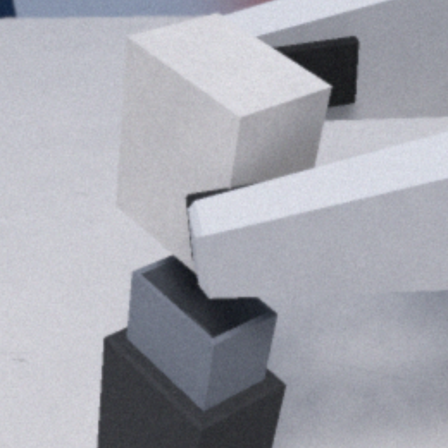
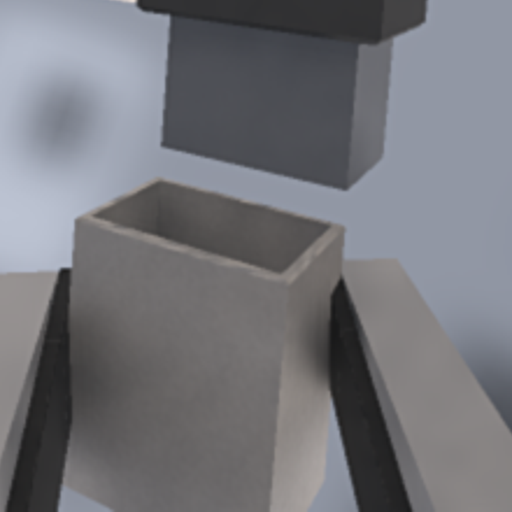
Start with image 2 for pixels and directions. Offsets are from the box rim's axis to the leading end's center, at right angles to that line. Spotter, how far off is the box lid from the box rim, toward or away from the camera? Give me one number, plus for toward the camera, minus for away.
+1.0 mm

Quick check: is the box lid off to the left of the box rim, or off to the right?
It's off to the left.

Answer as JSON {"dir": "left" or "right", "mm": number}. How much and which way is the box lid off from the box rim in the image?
{"dir": "left", "mm": 5.8}

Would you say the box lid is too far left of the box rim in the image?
Yes
